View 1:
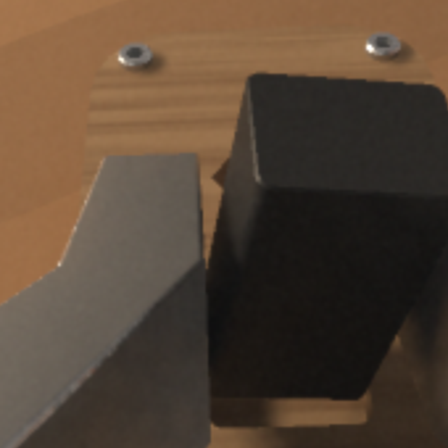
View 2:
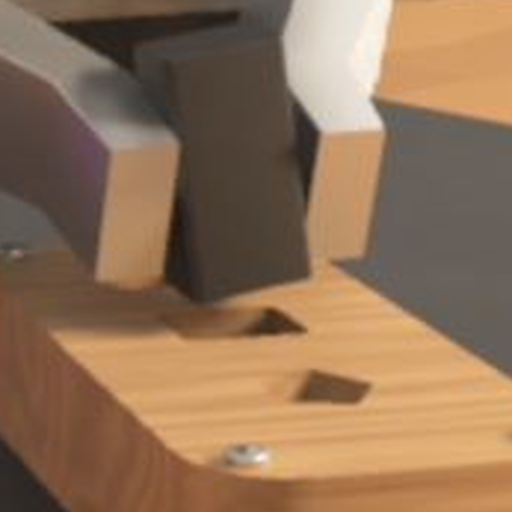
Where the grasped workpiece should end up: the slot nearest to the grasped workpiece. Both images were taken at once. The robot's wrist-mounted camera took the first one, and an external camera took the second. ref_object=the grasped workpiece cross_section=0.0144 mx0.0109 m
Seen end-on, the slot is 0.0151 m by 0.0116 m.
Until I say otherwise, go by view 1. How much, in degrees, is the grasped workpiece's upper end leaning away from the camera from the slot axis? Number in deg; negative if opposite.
1

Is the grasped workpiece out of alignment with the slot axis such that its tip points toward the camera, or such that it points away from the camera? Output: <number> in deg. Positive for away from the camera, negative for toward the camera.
-1

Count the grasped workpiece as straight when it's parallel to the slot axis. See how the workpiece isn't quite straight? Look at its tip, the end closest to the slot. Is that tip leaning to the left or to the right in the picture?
Left

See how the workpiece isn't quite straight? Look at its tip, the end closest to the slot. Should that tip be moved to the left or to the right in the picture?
Right

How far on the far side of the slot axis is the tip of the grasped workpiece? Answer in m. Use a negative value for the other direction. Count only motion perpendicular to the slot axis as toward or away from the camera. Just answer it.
-0.0003
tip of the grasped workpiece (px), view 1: (280, 345)
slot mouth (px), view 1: (286, 369)
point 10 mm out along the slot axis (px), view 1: (290, 311)
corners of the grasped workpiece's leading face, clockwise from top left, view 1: (198, 291), (348, 297), (366, 401), (203, 398)
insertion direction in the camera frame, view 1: [0.04, 0.65, 0.76]
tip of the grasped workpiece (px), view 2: (238, 279)
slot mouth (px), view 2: (231, 323)
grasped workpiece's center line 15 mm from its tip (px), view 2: (221, 151)
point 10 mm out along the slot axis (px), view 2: (234, 236)
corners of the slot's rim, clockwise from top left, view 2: (151, 314), (274, 305), (313, 333), (186, 342)
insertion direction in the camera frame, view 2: [-0.02, 0.99, 0.14]
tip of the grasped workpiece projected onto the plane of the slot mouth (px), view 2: (237, 322)
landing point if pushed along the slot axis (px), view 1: (278, 372)
